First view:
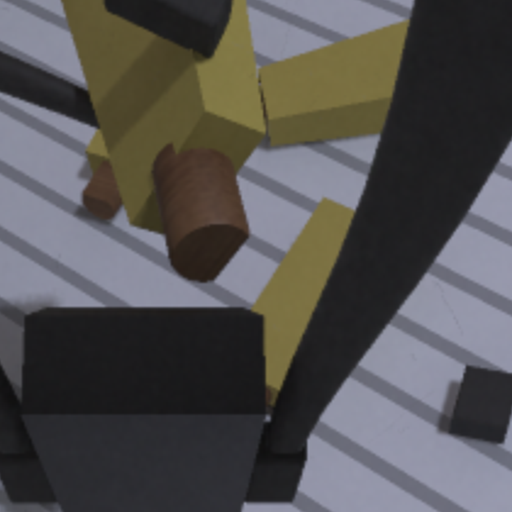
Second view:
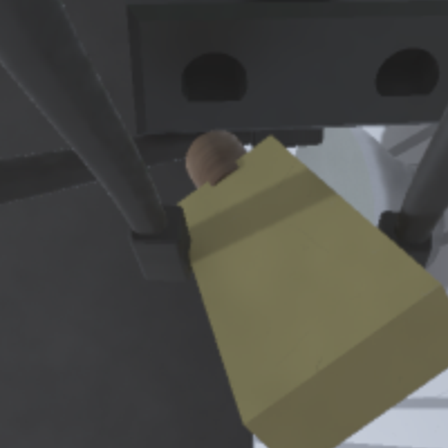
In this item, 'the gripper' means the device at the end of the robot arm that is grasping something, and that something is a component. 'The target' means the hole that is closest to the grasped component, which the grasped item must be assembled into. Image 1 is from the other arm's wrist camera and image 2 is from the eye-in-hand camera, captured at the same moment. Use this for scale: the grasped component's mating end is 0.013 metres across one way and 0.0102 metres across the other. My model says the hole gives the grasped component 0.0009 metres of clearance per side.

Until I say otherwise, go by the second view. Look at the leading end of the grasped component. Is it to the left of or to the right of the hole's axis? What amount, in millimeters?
left, 2.5 mm

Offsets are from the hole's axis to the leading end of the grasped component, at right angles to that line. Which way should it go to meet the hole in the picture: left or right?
Right

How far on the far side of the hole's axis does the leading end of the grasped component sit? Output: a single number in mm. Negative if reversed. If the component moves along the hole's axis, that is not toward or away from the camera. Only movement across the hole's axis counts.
7.9

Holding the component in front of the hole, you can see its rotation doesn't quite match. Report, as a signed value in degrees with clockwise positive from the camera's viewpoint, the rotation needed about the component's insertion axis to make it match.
+31 degrees

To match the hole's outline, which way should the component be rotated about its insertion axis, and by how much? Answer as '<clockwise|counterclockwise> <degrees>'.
clockwise 31

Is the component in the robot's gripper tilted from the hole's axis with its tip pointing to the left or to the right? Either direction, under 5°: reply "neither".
left

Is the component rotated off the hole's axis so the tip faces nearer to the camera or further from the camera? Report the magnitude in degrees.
further, 8°

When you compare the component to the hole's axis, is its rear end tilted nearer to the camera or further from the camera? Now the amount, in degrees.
nearer, 8°

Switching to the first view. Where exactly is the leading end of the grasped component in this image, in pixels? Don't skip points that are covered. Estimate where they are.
(211, 254)

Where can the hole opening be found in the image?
(157, 356)

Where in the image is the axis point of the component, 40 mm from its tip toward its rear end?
(170, 71)

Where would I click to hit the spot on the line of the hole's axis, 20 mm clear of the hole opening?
(158, 235)

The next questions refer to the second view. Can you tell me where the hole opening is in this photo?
(214, 83)

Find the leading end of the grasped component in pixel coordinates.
(214, 157)

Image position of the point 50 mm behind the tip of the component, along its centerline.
(298, 284)

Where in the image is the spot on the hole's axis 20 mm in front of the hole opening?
(223, 136)

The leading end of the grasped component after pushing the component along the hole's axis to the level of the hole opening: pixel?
(208, 115)

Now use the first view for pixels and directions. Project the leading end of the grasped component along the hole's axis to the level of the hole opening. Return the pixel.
(212, 352)
